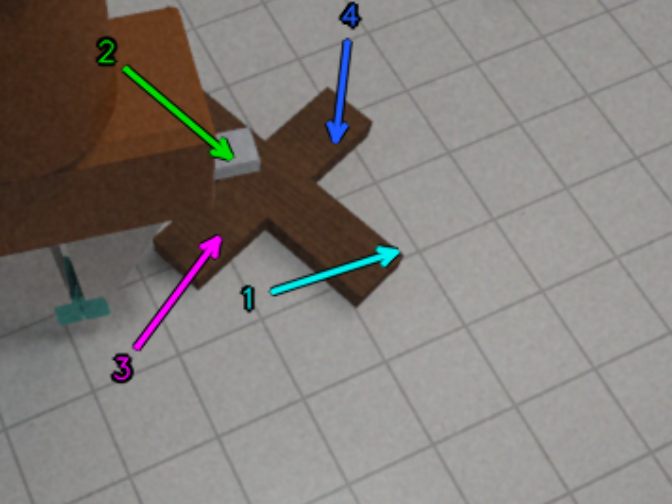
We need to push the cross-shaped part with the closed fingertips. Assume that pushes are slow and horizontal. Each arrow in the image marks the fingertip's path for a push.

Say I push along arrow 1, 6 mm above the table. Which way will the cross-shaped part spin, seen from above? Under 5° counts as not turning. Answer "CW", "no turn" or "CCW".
CCW
